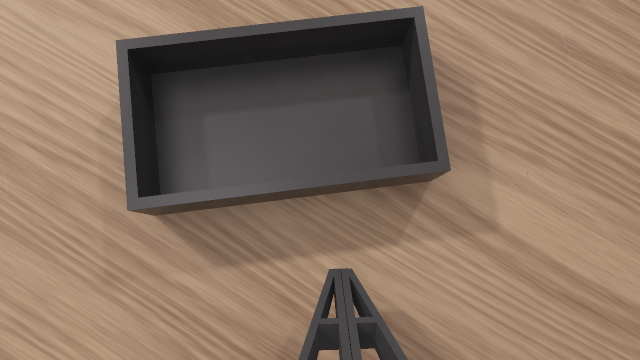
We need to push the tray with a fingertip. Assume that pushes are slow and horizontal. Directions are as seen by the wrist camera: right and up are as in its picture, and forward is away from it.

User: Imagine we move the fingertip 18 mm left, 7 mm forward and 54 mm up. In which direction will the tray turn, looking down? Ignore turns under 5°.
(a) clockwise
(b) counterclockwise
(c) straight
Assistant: c

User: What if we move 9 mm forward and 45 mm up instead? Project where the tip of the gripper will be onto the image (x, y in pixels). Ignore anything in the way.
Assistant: (339, 153)
